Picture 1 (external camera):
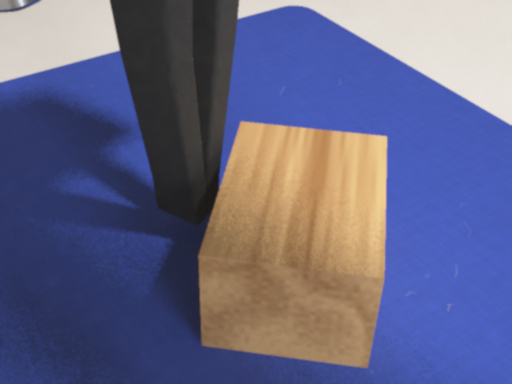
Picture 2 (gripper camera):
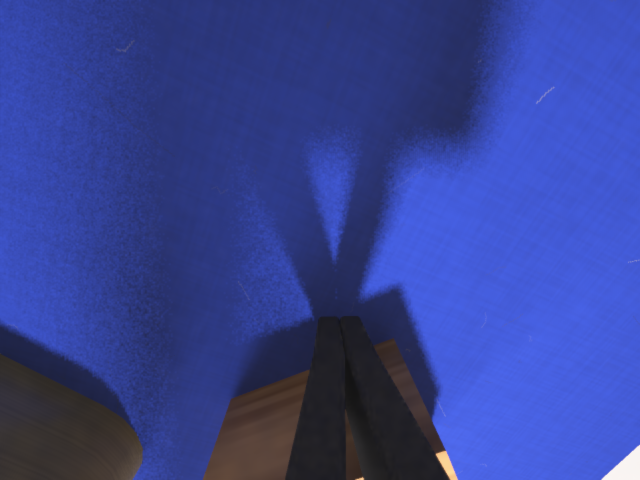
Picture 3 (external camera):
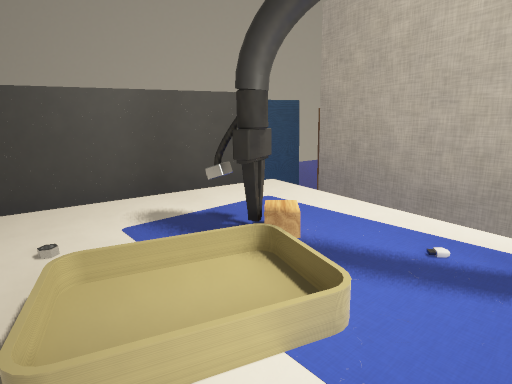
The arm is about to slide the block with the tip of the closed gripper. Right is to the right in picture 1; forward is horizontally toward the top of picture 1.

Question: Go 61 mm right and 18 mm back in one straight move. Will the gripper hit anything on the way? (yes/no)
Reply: yes
